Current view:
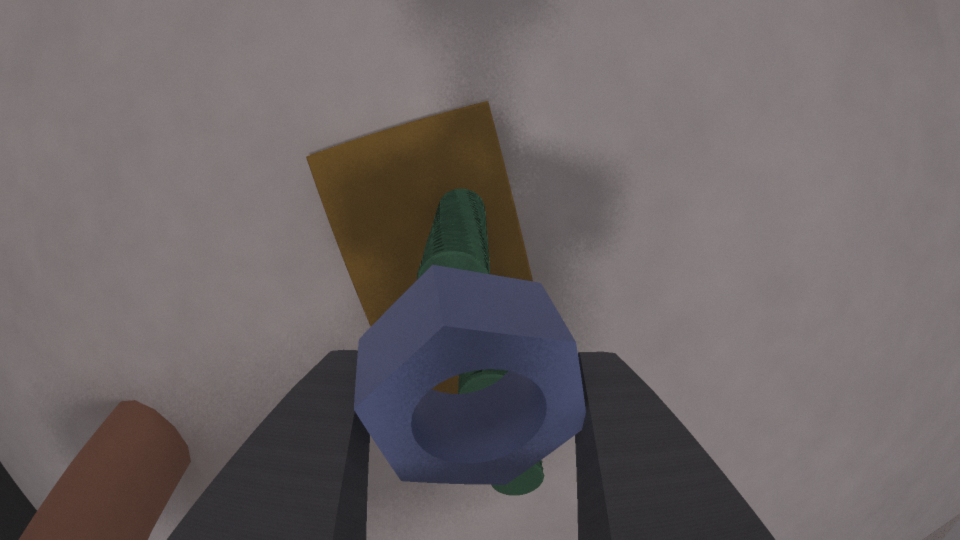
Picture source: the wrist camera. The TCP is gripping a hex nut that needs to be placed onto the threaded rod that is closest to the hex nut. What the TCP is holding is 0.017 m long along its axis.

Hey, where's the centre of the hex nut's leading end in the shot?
[463, 352]
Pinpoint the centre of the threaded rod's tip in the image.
[453, 286]
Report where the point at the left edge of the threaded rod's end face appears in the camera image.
[418, 284]
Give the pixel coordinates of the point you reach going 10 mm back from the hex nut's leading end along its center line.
[472, 389]
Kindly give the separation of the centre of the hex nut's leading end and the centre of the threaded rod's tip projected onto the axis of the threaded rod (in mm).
38.7 mm
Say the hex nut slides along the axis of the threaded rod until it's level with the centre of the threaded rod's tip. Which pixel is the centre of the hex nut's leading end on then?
[466, 266]
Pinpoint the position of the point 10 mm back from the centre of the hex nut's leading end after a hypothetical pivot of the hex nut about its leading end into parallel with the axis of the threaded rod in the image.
[462, 386]
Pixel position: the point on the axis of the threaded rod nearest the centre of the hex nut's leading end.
[444, 377]
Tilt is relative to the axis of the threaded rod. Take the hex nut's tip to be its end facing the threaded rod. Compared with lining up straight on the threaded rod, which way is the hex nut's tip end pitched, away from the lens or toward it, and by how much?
Toward the lens, 4°
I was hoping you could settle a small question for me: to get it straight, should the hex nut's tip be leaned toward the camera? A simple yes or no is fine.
No
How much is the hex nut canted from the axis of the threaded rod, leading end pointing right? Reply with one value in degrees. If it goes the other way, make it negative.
-10
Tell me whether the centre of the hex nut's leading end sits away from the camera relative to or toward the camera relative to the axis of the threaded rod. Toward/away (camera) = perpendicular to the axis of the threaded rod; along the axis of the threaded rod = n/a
toward
